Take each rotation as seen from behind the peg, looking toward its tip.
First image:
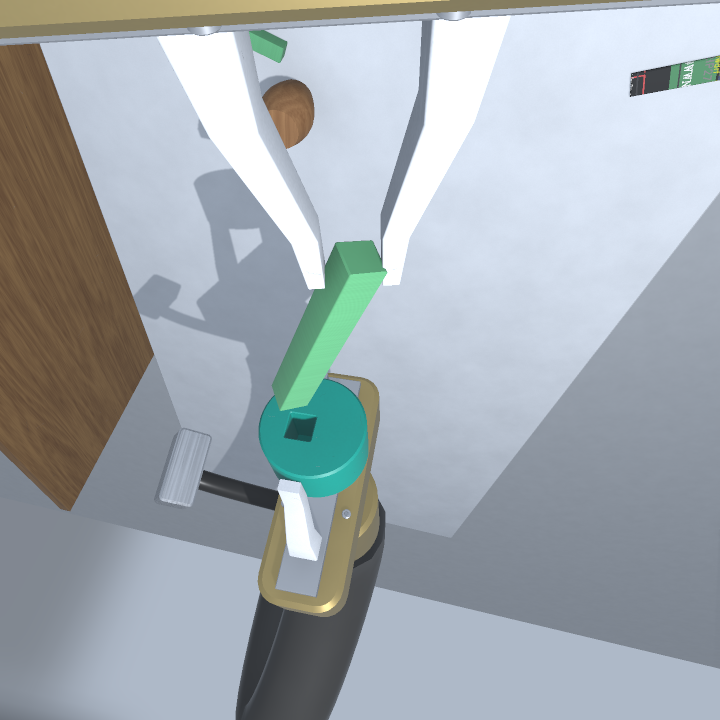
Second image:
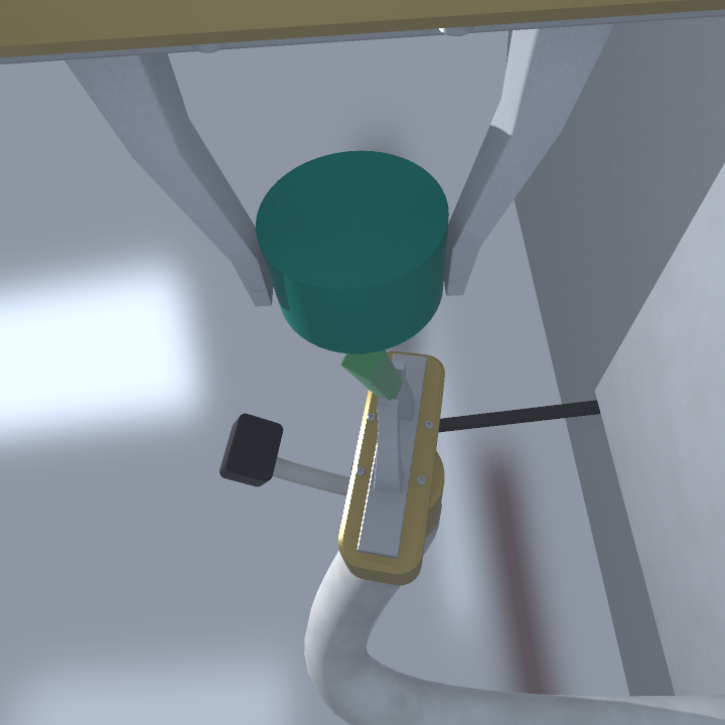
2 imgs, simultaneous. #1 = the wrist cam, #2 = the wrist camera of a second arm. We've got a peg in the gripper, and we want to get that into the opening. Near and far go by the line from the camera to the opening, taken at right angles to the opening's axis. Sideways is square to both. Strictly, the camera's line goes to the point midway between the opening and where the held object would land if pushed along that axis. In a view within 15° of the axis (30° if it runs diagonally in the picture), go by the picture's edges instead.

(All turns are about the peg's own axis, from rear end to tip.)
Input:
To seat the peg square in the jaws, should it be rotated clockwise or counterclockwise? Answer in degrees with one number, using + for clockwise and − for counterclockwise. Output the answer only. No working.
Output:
20
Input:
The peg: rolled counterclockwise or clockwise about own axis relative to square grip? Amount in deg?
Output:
Counterclockwise, 20 degrees
